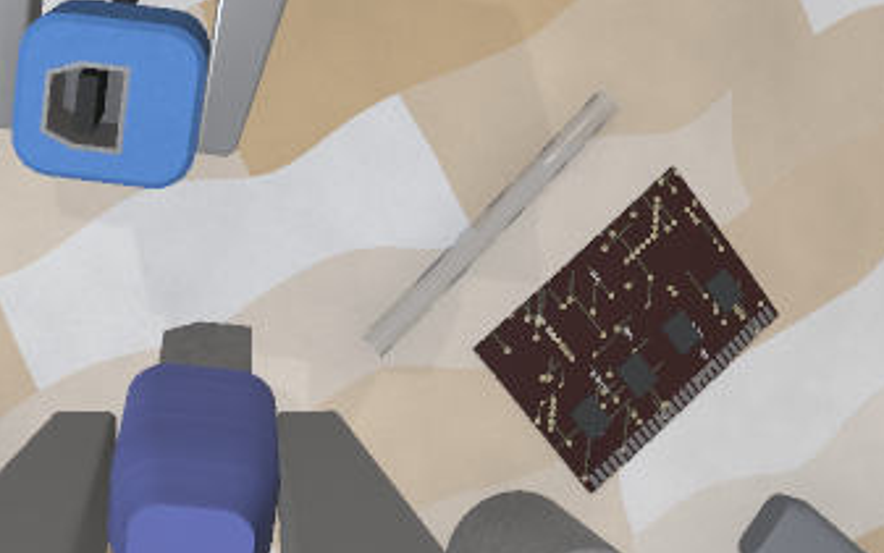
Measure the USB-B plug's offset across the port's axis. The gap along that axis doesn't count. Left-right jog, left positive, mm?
17.5 mm
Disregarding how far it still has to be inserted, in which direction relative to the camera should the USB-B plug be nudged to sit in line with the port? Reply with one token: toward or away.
toward
